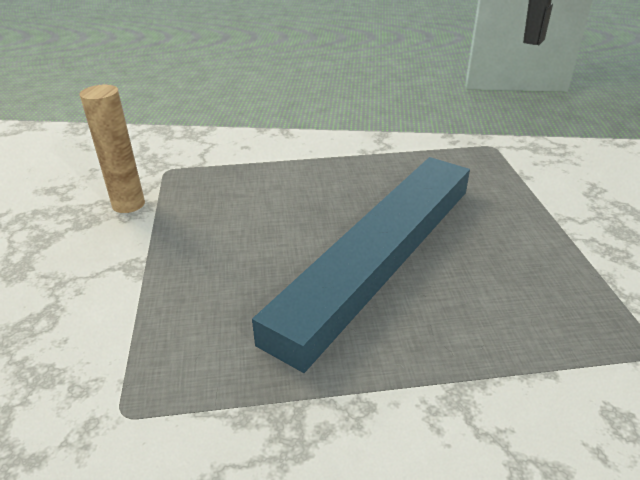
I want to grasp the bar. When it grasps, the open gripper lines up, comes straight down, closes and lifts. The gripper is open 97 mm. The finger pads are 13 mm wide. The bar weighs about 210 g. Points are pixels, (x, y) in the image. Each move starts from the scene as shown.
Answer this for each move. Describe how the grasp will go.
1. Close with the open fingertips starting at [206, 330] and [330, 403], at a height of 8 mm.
The fingers miss it, and close on air.
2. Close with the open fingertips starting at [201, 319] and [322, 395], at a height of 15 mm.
The fingers miss it, and close on air.
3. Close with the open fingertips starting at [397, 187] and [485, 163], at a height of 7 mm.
A finger catches its edge, and pushes it aside.
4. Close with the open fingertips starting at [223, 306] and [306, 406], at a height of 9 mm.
A finger catches its edge, and pushes it aside.
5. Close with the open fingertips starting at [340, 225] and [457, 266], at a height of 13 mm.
It's held firmly, and lifts cleanly.
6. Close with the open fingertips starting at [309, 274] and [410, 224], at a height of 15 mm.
A finger hits the bar on the way in.
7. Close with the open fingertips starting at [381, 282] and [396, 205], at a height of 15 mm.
A finger hits the bar on the way in.
